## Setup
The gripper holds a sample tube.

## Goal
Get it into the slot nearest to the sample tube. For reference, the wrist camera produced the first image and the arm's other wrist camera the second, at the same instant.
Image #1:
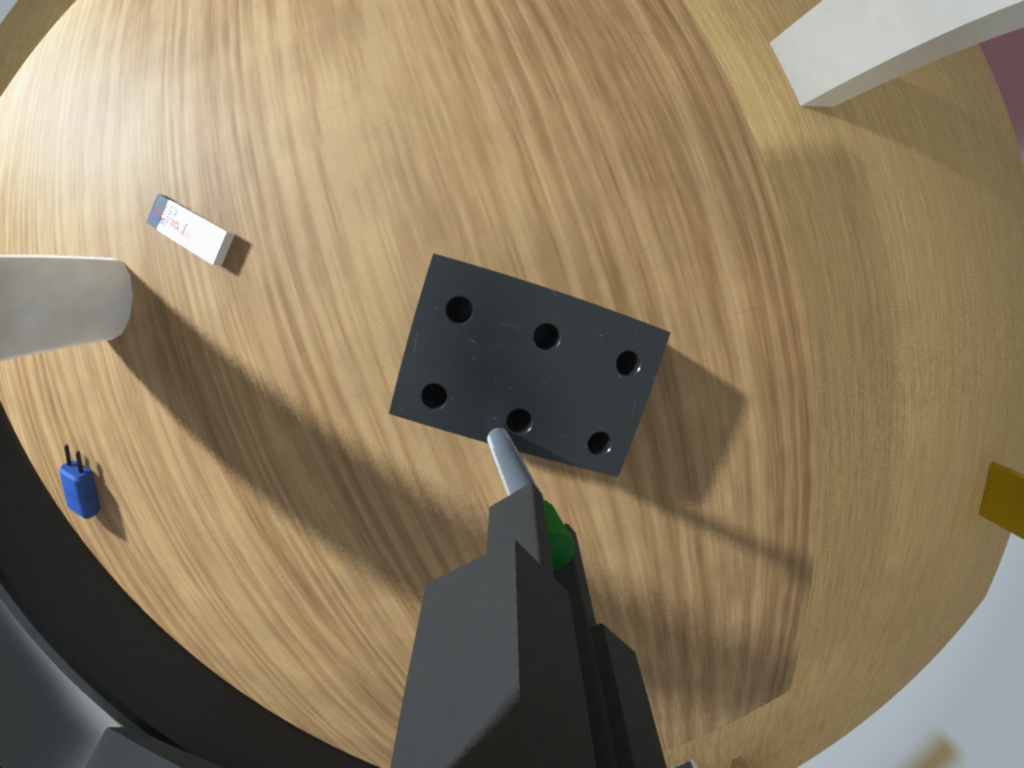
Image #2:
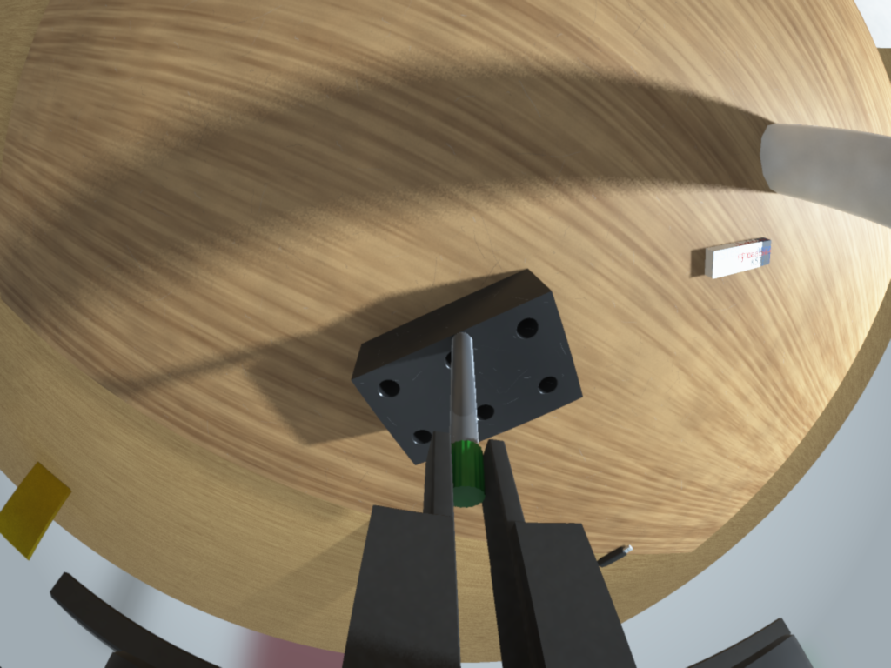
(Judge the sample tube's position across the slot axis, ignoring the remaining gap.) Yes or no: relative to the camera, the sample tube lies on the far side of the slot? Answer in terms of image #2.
No

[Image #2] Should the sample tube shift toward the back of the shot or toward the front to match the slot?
Toward the back

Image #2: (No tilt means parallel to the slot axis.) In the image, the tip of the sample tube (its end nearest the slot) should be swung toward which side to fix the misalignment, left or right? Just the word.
left

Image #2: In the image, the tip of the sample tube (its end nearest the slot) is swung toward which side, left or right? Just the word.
right

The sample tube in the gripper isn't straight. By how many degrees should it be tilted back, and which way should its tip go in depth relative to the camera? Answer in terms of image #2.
3°, tip away from the camera

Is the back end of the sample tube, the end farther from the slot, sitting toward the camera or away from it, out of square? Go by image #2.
Away from it

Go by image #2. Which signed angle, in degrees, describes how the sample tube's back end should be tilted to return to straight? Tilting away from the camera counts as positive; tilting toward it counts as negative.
-3°

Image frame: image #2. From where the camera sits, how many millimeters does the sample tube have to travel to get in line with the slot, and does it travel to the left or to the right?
4 mm, to the left

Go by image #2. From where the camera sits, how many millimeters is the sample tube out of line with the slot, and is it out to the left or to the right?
4 mm, to the right
